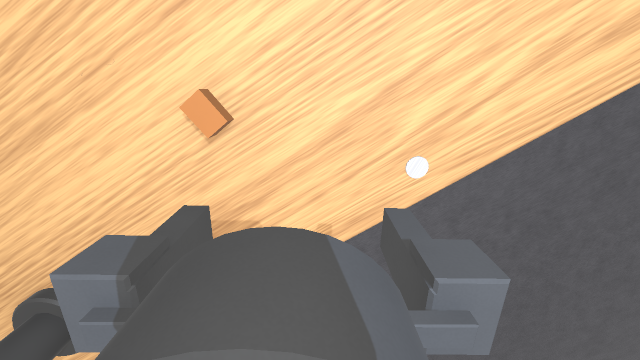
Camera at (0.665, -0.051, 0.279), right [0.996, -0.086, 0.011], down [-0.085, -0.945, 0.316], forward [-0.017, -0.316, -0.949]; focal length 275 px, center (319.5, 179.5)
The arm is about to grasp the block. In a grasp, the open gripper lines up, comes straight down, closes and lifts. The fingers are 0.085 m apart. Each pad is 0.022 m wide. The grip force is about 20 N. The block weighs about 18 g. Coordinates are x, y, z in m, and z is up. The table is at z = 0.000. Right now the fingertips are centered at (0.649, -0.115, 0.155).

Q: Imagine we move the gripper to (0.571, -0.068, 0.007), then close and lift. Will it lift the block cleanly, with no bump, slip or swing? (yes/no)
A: yes

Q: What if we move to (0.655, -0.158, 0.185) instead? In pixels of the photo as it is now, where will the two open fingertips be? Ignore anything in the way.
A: (221, 339) and (410, 340)

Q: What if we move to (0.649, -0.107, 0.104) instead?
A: (237, 178) and (364, 180)

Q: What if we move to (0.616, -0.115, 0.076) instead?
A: (206, 179) and (315, 181)

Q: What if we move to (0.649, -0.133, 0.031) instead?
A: (263, 179) and (352, 180)

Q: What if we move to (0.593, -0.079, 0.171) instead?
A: (42, 175) and (251, 178)

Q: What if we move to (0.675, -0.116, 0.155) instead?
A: (263, 221) and (432, 224)

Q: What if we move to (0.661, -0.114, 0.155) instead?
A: (235, 219) and (405, 221)

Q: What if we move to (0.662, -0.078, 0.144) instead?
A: (230, 144) and (401, 147)
